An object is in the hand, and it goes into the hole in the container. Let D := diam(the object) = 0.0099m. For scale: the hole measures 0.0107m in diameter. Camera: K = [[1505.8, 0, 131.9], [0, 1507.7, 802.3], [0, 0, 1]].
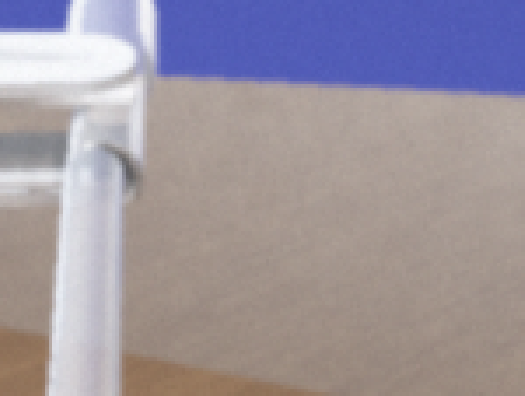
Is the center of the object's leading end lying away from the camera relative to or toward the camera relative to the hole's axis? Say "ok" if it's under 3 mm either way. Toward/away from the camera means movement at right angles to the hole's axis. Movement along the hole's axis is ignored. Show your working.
Tip at (94, 176), hole at (105, 179)
Gap along the axis ≈ 8.8 mm
Pushed straight in, it lands at (95, 153)
Its miss has a component of 25.9 px toward the camera
Scale that way ≈ 5.69 px/mm
Offset = 25.9 / 5.69 = 4.6 mm
Answer: toward
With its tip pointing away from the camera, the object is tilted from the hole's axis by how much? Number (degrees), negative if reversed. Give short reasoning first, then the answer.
If it were straight, the object would be seen about 25° from end-on
It's seen about 25° from end-on
Its rear end leans 25 - 25 = 0°
Answer: 0
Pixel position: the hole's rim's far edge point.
(103, 209)
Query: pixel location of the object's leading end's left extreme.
(65, 174)
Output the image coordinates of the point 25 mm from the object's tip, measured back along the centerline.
(91, 250)
